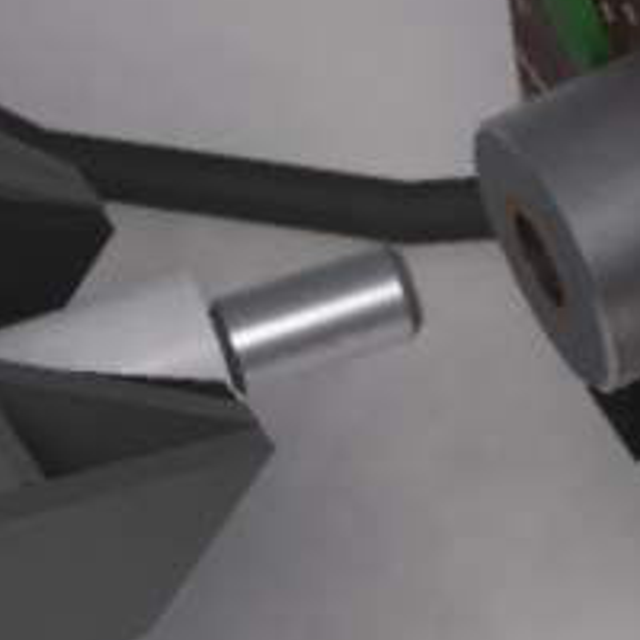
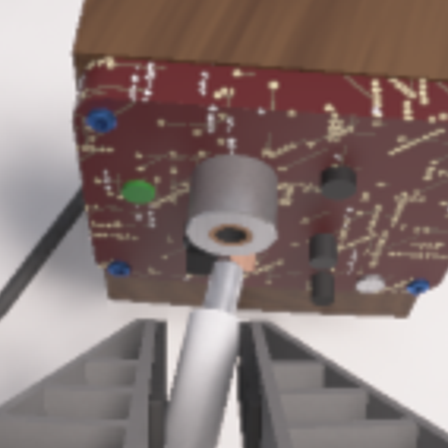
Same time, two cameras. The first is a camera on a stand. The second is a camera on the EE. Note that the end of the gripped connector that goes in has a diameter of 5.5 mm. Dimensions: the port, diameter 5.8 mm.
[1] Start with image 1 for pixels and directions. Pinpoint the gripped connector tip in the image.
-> (411, 287)

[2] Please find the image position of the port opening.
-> (539, 260)

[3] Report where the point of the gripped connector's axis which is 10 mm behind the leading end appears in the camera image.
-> (234, 345)

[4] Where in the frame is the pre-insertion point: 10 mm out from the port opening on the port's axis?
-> (376, 336)

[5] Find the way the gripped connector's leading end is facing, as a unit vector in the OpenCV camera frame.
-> [0.93, -0.33, 0.17]

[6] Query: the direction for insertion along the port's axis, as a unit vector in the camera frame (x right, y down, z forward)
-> [0.86, -0.44, 0.24]

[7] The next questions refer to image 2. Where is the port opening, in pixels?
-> (231, 235)

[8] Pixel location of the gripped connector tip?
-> (229, 265)

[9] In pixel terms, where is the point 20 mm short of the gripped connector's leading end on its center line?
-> (204, 370)

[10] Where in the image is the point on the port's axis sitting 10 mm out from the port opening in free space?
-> (228, 284)

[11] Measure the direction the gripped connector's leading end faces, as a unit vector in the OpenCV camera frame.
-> [0.18, -0.76, 0.63]

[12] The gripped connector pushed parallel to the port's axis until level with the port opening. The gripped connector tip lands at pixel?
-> (231, 227)

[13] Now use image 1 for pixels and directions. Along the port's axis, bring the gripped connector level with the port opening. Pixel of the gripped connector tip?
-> (535, 229)

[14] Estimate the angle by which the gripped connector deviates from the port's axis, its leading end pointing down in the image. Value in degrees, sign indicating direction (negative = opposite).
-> 7

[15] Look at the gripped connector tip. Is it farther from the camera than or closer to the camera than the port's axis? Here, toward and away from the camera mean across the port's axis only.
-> closer

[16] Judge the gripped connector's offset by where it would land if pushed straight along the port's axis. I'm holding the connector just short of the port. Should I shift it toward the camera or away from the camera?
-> I should shift it away from the camera.
